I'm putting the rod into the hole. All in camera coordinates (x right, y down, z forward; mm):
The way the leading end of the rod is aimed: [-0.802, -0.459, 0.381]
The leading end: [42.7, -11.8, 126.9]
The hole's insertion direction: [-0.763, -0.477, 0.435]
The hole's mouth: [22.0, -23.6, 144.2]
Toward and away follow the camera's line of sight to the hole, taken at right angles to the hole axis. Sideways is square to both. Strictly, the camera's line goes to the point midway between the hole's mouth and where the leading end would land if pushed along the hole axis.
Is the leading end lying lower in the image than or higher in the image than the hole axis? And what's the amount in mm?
higher, 2 mm

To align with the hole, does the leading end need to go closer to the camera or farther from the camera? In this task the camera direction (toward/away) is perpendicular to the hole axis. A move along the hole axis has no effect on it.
farther

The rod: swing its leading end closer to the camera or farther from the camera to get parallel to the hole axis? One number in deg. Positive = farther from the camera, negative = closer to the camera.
3.8

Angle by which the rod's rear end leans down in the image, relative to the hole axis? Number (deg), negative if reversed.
-1.2
